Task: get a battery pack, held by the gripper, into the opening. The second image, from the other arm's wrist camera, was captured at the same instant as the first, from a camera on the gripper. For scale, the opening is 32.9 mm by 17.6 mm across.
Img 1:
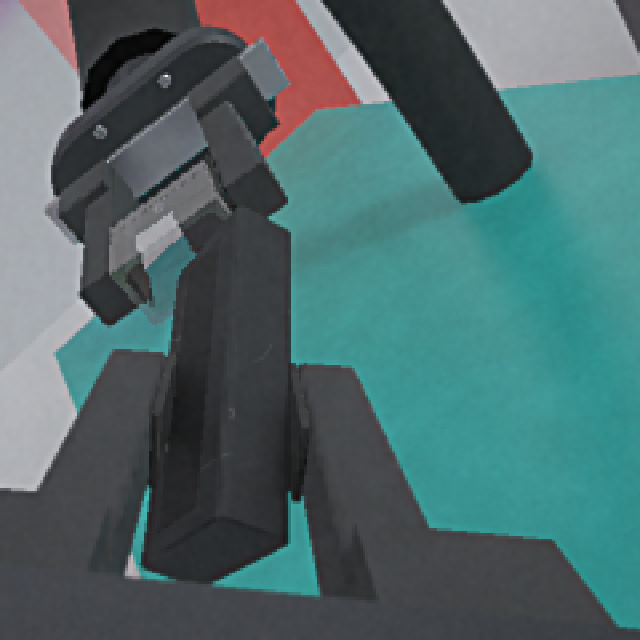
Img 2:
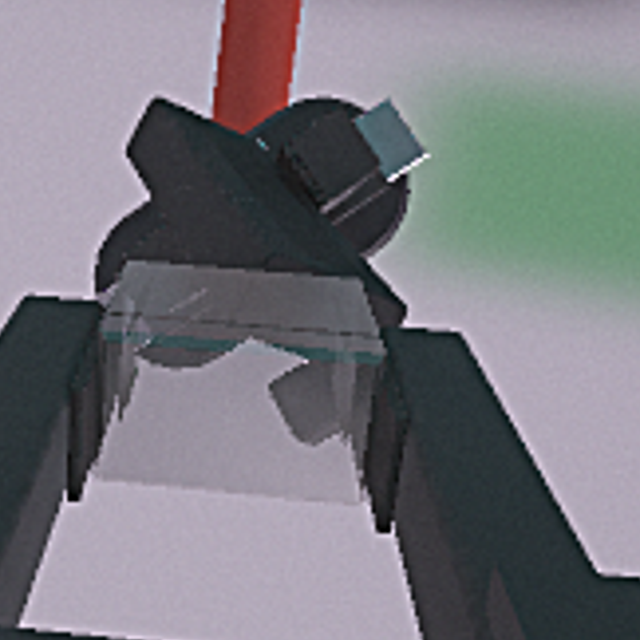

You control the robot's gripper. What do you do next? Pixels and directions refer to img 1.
Swing the battery pack's rear end 14° right and 17° towards the camera, pivoting on its tip. Twist it 24° clockwise, as seen from its rear end. Shift the battery pack 13 mm left and 6 mm away from the camera. Then slide it straight in.
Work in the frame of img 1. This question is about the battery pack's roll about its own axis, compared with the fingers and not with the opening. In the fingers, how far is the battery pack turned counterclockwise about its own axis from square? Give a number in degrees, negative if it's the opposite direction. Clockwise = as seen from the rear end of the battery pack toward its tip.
-30
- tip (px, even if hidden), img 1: [232, 255]
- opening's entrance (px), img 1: [184, 265]
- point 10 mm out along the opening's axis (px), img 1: [187, 280]
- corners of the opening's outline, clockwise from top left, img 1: [120, 275], [213, 209], [248, 255], [157, 317]
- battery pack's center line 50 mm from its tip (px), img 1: [220, 410]
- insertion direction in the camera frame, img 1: [-0.05, -0.55, 0.84]
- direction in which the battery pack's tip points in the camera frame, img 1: [0.11, -0.80, 0.59]
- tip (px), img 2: [321, 319]
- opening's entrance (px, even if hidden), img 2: [236, 334]
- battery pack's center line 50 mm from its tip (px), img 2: [236, 206]
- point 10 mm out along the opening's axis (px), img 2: [237, 316]
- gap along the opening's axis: 16 mm
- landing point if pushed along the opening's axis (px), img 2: [326, 348]
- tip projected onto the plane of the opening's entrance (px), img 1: [224, 233]
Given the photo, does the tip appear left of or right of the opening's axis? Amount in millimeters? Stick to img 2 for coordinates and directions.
right, 14 mm
